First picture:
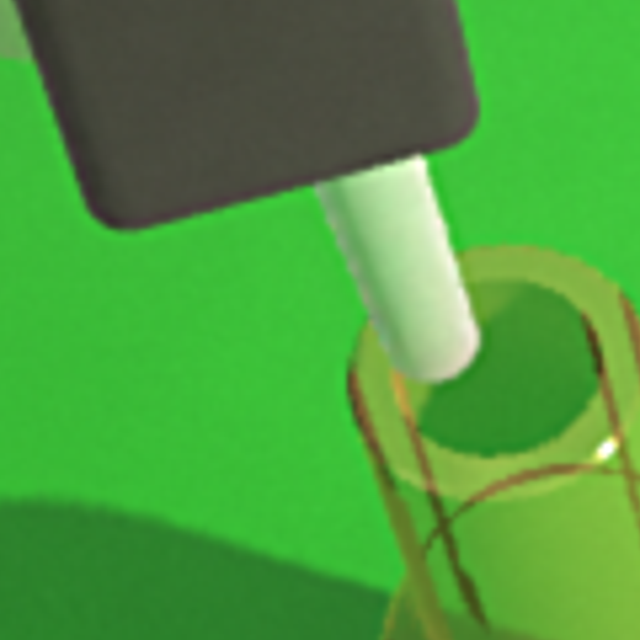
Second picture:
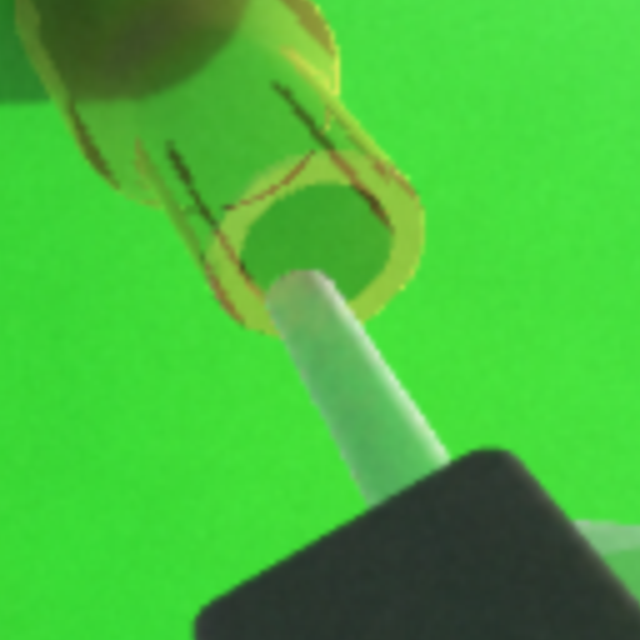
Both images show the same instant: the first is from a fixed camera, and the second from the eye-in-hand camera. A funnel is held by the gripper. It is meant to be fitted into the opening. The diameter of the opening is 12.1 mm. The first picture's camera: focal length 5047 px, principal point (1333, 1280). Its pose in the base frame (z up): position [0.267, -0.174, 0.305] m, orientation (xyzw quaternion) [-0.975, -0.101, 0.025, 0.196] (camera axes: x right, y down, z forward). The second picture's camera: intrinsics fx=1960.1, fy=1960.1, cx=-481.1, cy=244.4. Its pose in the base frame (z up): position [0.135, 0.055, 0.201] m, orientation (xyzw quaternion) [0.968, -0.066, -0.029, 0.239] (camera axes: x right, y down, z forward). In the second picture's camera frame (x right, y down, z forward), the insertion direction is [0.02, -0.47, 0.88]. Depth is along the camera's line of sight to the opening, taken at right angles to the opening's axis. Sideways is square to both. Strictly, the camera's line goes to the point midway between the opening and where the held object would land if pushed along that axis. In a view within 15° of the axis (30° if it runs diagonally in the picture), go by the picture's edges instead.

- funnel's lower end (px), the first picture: (431, 342)
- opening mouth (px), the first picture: (497, 367)
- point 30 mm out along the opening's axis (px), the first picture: (403, 47)
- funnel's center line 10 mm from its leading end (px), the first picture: (395, 244)
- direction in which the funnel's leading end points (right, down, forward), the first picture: [0.03, 0.36, 0.93]
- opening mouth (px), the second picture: (316, 249)
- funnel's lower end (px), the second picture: (299, 297)
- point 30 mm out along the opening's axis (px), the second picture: (465, 458)
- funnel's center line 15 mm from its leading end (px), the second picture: (362, 404)
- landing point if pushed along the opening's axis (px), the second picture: (281, 271)
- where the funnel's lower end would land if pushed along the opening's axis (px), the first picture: (444, 384)
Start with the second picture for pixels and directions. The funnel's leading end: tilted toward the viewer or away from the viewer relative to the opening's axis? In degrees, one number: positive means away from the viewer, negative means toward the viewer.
-1
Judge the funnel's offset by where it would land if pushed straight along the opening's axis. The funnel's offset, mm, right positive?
-3.2 mm
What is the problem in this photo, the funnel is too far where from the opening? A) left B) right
A
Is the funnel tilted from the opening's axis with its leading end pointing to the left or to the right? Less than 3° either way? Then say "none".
none
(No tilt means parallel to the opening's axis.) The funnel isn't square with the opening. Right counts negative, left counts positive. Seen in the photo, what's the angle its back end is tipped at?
2°
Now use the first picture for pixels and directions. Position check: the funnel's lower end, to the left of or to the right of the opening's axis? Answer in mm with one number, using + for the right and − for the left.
-3.2
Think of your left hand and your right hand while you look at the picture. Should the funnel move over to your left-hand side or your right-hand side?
It should move over to the right-hand side.
